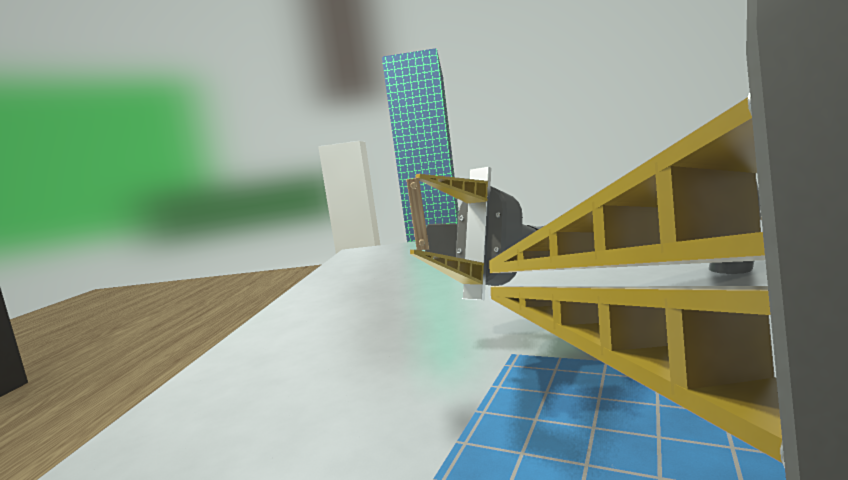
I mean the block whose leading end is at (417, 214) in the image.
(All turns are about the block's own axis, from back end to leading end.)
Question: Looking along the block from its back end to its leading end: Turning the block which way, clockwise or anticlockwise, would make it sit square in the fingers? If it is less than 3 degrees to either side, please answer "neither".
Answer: Anticlockwise
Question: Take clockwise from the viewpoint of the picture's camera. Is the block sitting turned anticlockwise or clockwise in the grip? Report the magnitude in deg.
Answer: Anticlockwise, 13 degrees
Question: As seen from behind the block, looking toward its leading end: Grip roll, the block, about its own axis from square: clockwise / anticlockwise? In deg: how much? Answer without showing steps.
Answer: Clockwise, 13 degrees
